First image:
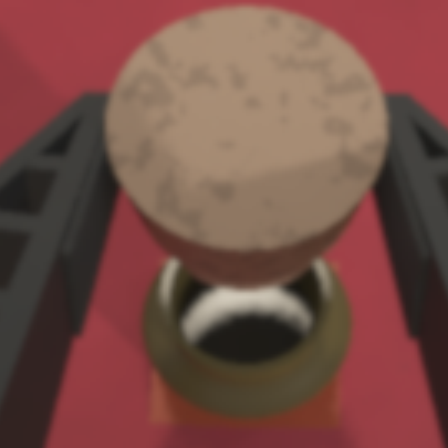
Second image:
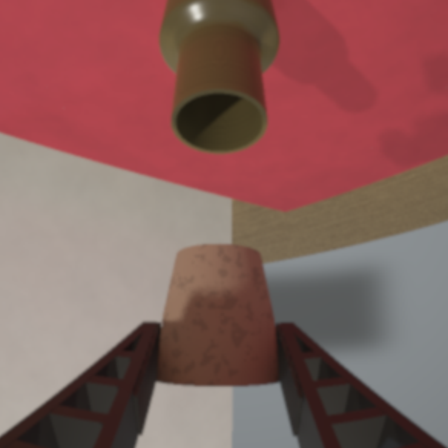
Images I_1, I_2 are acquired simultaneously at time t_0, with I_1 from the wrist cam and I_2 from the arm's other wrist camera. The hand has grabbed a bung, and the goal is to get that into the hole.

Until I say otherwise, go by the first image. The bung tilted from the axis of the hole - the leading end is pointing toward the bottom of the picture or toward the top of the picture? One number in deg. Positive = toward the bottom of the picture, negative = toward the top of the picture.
4
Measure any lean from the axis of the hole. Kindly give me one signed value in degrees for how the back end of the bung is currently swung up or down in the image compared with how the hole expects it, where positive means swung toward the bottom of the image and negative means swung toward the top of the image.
-4°
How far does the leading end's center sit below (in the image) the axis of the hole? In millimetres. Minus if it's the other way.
-5.3
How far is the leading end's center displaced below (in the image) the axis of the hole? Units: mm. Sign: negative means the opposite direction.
-5.3
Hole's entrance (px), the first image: [246, 294]
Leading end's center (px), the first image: [245, 218]
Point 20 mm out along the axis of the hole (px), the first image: [245, 279]
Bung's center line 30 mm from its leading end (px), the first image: [246, 148]
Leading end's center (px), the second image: [218, 257]
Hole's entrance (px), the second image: [219, 124]
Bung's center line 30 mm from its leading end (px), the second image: [218, 353]
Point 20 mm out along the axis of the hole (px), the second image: [219, 168]
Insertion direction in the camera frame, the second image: [0.00, -0.79, 0.61]
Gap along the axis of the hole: 49.9 mm
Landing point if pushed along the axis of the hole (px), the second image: [218, 133]
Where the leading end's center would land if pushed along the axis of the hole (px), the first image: [247, 272]
